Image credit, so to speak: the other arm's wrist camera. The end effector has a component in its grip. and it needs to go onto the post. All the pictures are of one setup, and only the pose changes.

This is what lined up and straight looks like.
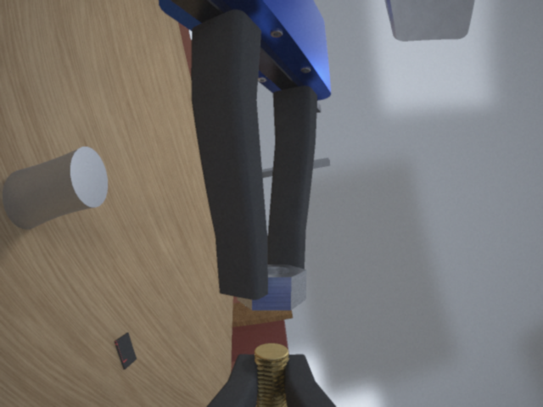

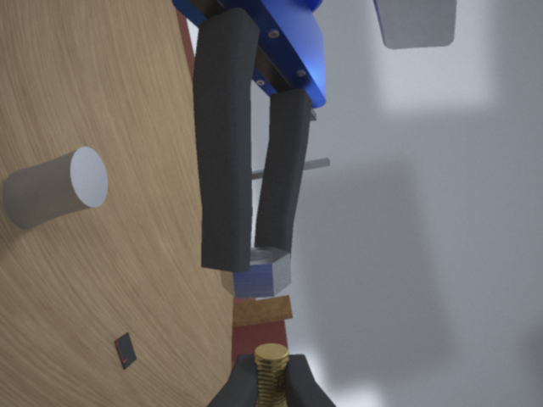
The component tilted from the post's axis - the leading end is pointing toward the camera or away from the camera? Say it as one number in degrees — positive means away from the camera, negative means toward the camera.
7
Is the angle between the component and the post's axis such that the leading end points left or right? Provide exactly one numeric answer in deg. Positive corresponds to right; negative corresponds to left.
4
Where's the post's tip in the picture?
(271, 350)
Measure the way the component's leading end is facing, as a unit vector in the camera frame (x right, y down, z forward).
[0.06, 0.99, 0.09]
